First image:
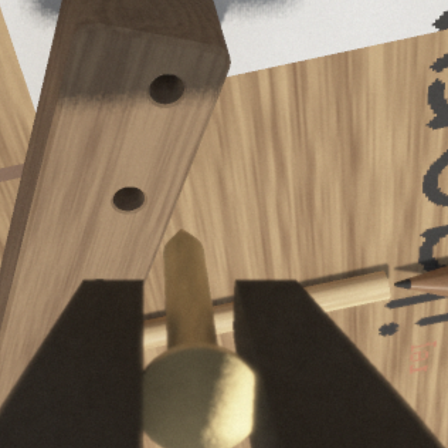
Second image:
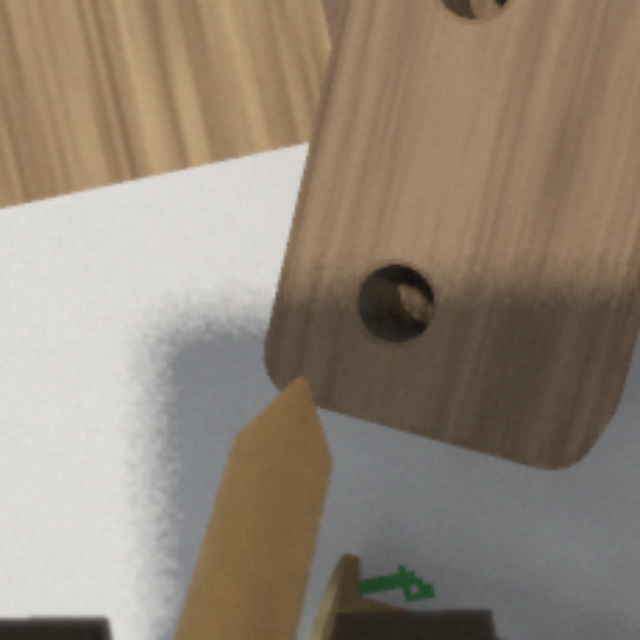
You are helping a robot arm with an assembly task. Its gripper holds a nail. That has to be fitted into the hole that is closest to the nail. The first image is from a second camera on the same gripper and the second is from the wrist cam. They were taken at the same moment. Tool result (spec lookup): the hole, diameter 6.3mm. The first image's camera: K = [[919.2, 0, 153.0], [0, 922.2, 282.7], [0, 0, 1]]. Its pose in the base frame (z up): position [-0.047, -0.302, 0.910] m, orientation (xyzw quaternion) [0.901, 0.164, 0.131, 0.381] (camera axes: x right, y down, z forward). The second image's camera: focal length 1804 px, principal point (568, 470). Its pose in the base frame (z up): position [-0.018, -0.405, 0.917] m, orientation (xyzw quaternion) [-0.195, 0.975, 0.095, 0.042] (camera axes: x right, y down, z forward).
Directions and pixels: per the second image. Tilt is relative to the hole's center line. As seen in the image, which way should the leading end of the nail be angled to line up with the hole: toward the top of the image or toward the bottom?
bottom

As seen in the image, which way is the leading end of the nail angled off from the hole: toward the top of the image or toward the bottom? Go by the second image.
top

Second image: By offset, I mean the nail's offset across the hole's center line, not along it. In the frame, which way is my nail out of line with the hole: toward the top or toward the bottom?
bottom

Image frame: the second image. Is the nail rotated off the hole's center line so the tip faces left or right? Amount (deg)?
6° left

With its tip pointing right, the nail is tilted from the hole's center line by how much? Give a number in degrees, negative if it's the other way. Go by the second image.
-6

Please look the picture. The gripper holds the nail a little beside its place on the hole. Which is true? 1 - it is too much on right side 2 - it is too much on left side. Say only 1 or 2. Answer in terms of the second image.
1
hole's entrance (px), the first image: (166, 91)
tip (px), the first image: (181, 231)
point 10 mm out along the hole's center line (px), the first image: (174, 126)
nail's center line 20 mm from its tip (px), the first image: (186, 287)
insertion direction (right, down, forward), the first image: [-0.11, -0.73, 0.68]
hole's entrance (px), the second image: (394, 304)
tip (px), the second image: (300, 383)
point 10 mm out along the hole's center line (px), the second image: (366, 315)
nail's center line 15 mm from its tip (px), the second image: (264, 527)
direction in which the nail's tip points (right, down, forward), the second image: [0.00, -0.54, 0.84]
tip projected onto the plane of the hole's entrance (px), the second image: (424, 326)
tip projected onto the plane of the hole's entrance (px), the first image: (153, 83)

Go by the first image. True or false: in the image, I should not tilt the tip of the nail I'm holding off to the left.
False
